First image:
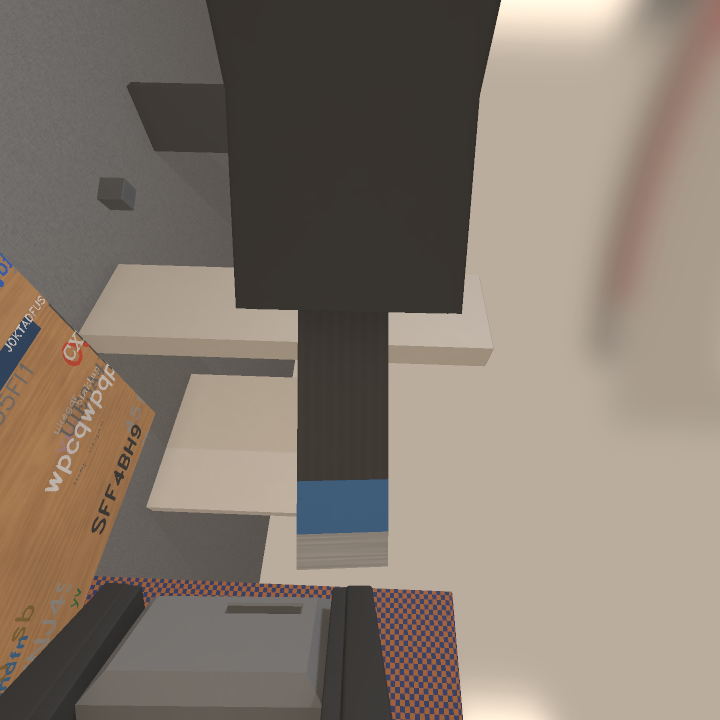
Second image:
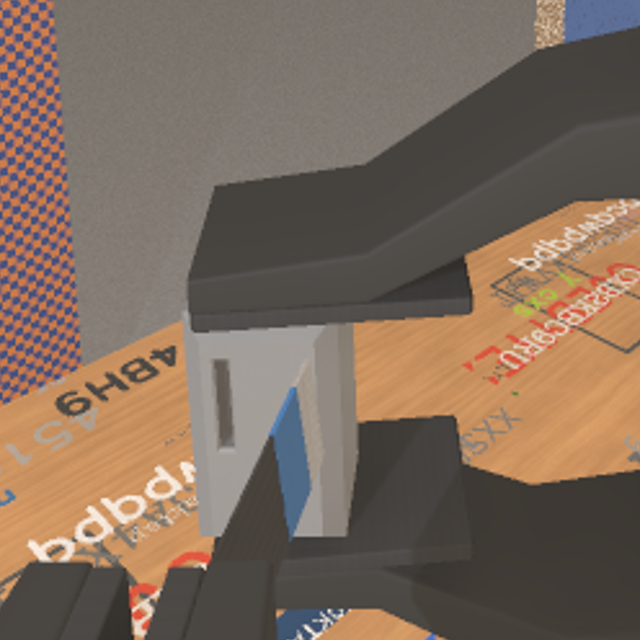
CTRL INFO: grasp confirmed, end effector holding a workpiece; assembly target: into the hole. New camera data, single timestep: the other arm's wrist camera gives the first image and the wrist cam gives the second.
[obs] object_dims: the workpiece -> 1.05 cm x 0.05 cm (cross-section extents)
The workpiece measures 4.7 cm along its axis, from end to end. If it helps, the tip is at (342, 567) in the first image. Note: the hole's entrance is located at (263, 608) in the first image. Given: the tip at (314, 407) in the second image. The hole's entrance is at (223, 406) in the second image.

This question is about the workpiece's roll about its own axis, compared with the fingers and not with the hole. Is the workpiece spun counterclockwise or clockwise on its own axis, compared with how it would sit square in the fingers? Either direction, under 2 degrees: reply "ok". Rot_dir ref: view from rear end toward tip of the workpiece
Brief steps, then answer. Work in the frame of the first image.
Across its tip, its midline runs from (296, 569) to (387, 565)
Square in the fingers, that would run from (297, 566) to (388, 567)
So it's rolled about 5° counterclockwise
Answer: Counterclockwise

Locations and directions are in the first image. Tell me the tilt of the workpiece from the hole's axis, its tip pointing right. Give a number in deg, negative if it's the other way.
-1

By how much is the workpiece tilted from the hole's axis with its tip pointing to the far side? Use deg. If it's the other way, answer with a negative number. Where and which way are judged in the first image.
-8

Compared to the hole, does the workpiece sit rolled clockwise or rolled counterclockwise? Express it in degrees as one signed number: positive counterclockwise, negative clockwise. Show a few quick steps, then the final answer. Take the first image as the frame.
Across its tip, its midline runs from (296, 569) to (387, 565)
Matched to the hole, that would run from (297, 566) to (388, 567)
So it's rolled about 5° counterclockwise
Answer: 5

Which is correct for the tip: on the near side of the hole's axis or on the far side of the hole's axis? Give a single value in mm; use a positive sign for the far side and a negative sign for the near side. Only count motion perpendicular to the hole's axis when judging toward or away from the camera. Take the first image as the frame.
-15.3

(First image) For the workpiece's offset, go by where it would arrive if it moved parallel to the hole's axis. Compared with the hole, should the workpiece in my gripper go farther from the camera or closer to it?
It should go farther from the camera.
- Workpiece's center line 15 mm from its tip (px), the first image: (343, 436)
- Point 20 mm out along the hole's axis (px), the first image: (259, 485)
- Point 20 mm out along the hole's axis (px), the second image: (172, 553)
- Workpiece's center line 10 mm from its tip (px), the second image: (279, 489)
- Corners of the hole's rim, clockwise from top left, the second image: (213, 361), (227, 361), (233, 450), (220, 450)
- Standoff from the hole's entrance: 16.6 mm
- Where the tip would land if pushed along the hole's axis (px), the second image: (337, 303)
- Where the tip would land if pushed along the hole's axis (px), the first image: (342, 694)
